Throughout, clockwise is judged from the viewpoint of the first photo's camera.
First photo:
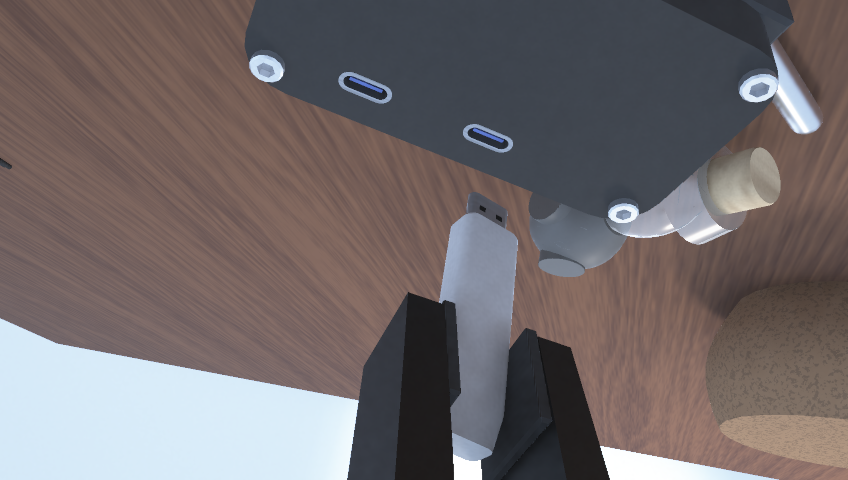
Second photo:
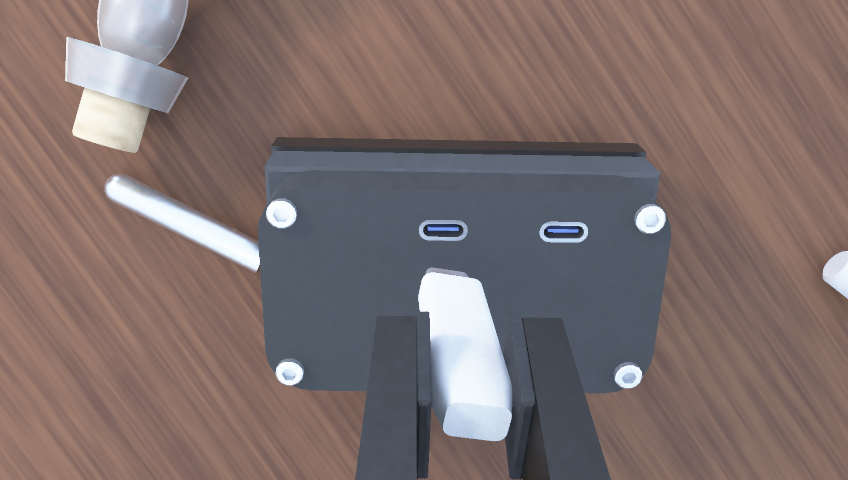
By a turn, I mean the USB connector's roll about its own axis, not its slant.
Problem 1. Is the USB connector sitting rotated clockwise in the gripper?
Yes
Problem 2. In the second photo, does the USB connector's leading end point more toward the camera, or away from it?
Away
